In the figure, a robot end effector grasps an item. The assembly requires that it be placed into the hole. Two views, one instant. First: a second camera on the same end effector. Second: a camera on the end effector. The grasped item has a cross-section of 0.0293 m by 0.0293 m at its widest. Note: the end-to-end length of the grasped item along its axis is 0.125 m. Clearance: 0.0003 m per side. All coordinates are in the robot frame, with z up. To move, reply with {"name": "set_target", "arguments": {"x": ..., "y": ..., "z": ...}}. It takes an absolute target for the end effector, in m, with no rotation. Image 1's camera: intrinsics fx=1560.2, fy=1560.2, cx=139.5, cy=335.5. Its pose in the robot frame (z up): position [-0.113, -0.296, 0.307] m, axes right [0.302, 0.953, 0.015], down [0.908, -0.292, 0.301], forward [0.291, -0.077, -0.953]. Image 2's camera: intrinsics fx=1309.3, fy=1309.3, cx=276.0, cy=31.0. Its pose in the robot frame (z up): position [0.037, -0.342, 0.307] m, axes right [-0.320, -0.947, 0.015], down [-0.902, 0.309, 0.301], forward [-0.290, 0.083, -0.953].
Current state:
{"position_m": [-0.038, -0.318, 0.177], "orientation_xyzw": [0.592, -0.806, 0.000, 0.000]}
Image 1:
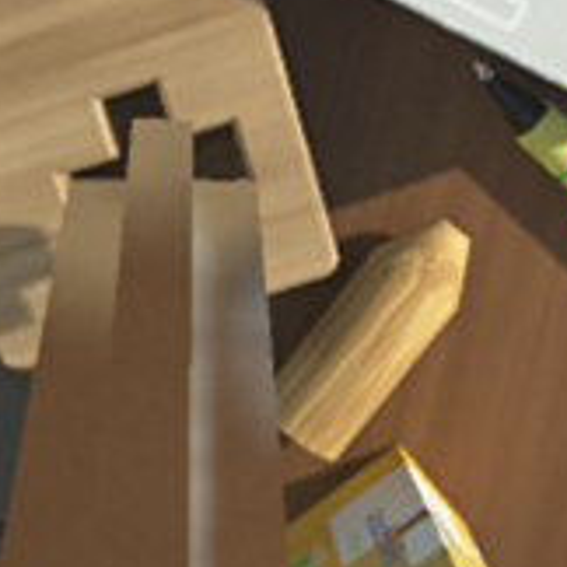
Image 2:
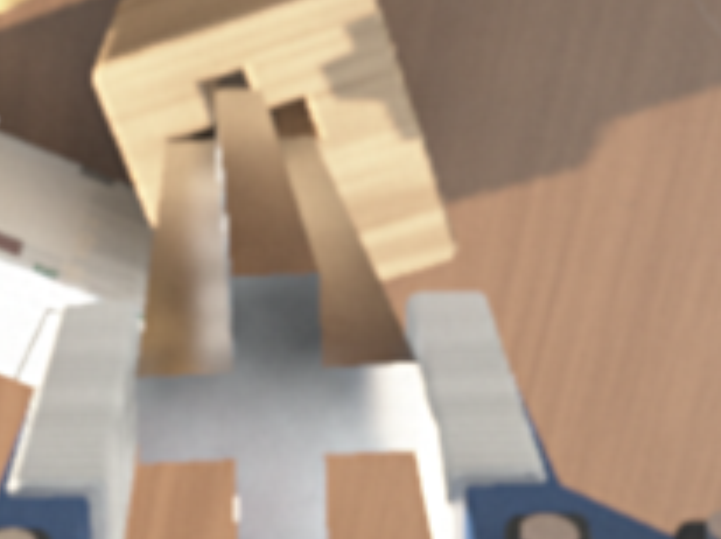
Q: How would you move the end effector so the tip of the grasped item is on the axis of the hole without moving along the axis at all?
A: {"name": "set_target", "arguments": {"x": -0.040, "y": -0.318, "z": 0.177}}
